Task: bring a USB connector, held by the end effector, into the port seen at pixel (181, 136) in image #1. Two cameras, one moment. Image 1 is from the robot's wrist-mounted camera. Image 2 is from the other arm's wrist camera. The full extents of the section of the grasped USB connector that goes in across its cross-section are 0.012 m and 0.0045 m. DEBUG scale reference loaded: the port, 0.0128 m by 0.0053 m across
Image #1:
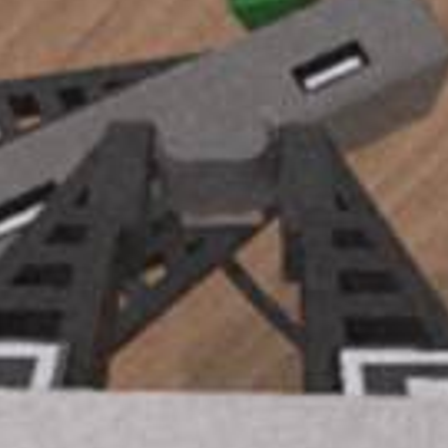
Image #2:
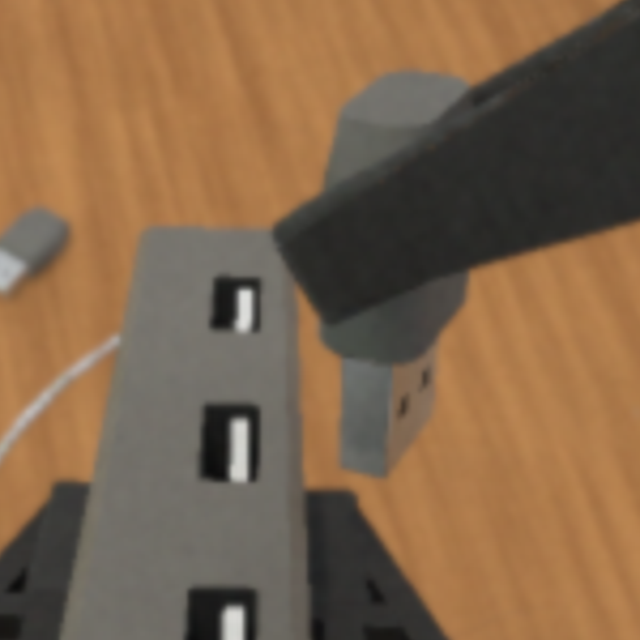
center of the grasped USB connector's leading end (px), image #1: [221, 210]
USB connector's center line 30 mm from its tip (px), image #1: [215, 136]
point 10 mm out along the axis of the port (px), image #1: [178, 112]
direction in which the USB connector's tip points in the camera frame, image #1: [0.00, 0.43, 0.90]
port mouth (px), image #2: [229, 440]
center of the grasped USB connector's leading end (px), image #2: [387, 441]
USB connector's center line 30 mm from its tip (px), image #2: [405, 113]
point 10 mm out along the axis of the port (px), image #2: [232, 341]
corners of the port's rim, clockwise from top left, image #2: [203, 402], [259, 404], [259, 482], [196, 480]
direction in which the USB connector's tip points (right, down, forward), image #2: [0.01, 0.84, 0.53]
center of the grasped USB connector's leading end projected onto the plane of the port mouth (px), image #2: [386, 445]
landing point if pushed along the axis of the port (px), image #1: [221, 211]
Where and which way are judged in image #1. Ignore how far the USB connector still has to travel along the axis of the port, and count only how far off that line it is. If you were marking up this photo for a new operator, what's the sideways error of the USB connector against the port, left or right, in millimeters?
Right, 5 mm
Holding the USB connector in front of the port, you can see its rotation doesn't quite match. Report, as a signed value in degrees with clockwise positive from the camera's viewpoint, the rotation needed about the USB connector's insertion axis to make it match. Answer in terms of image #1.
-26 degrees
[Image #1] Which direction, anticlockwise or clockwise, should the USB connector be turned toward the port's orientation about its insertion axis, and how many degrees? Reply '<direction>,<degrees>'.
anticlockwise,26
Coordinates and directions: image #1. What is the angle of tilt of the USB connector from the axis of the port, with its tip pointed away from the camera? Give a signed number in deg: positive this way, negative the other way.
-2
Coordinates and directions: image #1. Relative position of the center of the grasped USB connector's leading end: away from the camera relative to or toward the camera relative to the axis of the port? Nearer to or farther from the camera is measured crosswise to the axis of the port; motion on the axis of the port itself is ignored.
toward
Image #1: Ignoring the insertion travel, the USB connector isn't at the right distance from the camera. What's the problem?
It's too close to the camera.
